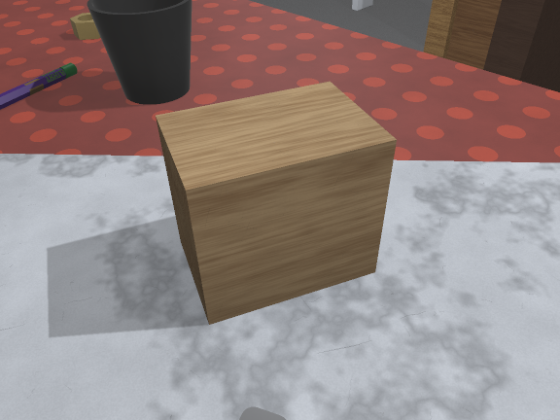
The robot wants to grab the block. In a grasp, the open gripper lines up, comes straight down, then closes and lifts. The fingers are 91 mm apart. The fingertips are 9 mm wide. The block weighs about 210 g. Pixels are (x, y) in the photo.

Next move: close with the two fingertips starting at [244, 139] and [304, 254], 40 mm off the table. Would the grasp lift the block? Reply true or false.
true
